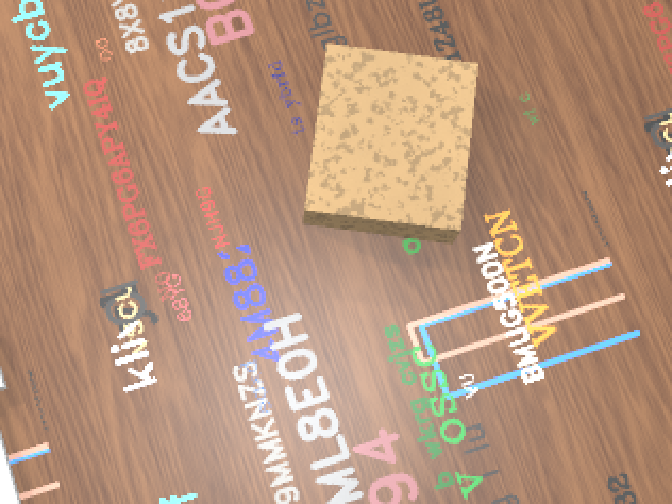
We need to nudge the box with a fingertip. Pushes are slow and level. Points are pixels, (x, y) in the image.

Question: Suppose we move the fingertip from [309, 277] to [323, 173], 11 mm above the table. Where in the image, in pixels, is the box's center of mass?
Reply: [389, 143]

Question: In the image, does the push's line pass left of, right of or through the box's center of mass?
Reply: Left of it

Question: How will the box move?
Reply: It slides, and turns clockwise by about 20° (seen from above).
